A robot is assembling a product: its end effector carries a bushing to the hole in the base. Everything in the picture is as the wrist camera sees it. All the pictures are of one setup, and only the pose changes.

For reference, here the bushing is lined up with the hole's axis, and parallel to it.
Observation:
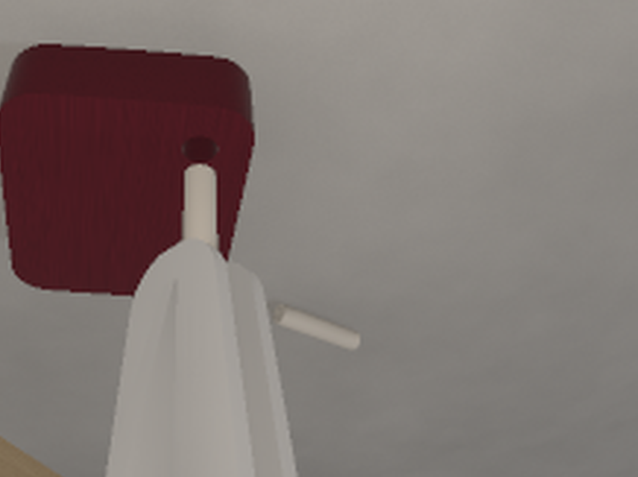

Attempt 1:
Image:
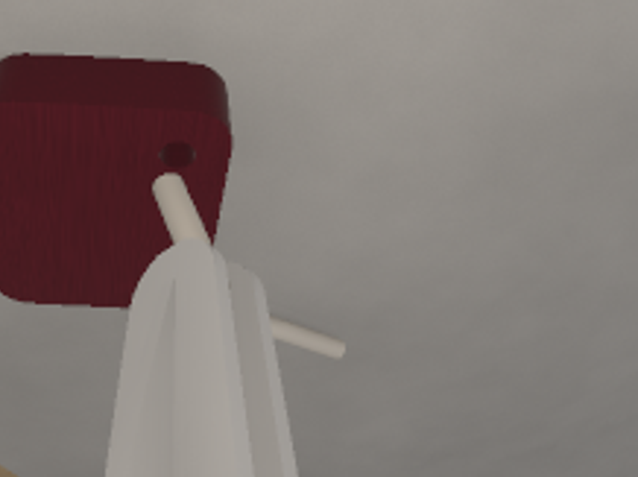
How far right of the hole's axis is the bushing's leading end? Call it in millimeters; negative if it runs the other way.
-2.1
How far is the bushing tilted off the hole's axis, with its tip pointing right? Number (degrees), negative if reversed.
-15
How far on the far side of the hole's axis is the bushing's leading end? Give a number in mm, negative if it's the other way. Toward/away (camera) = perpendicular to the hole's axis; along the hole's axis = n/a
2.0
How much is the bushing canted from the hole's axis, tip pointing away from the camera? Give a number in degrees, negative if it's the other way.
5
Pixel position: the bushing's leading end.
(167, 186)
